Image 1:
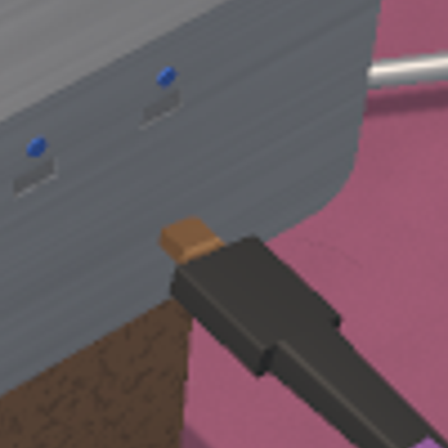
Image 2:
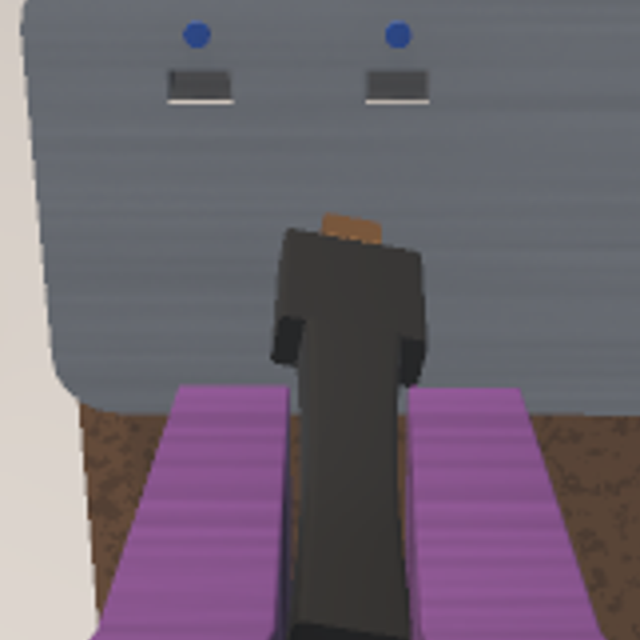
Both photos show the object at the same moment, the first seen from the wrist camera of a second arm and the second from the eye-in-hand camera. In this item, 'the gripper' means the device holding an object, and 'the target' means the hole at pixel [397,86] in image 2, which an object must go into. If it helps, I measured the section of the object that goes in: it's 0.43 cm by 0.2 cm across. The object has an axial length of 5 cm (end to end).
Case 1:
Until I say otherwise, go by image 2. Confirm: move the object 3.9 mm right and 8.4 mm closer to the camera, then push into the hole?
No. Turn the object 11 deg counterclockwise, as seen from its tail end. Then make that move, and slide it straight in.
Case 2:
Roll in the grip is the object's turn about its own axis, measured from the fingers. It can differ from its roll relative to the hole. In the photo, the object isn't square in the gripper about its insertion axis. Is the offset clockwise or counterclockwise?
Clockwise
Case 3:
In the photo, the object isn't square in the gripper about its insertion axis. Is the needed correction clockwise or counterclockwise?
Counterclockwise
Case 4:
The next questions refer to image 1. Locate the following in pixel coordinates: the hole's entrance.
(163, 107)
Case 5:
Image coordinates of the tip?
(175, 228)
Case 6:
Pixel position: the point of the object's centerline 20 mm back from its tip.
(310, 357)
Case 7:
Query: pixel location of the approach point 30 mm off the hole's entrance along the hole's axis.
(372, 299)
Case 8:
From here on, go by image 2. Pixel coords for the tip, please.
(349, 227)
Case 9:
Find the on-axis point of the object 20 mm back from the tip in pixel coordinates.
(349, 364)
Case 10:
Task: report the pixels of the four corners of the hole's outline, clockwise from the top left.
(366, 71), (428, 71), (427, 100), (366, 100)
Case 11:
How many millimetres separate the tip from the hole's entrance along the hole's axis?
7.1 mm
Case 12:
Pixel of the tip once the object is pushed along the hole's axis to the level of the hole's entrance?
(349, 186)
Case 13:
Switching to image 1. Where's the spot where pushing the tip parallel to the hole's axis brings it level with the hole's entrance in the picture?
(130, 185)
